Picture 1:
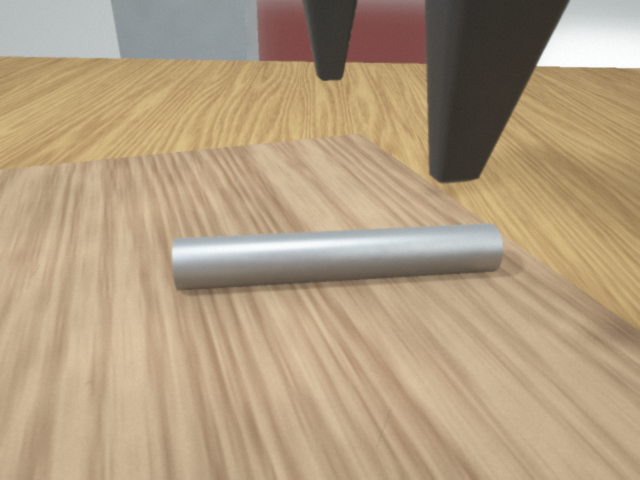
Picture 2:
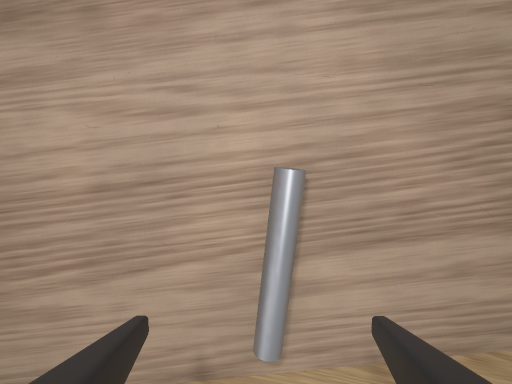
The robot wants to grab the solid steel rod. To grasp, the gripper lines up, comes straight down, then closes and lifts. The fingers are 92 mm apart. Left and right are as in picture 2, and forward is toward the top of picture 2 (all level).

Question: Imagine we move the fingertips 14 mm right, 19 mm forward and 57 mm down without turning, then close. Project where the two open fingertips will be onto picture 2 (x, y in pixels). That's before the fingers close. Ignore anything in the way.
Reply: [205, 238] and [360, 238]

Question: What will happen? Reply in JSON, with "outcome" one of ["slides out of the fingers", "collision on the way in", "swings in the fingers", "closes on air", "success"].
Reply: {"outcome": "success"}

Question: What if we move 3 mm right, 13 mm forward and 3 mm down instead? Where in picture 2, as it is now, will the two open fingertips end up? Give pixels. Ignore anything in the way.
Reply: [158, 290] and [378, 290]

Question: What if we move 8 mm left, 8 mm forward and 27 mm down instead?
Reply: [151, 278] and [335, 278]

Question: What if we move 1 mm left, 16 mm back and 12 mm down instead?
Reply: [158, 342] and [358, 342]

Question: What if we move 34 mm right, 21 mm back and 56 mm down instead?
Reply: [239, 302] and [391, 302]
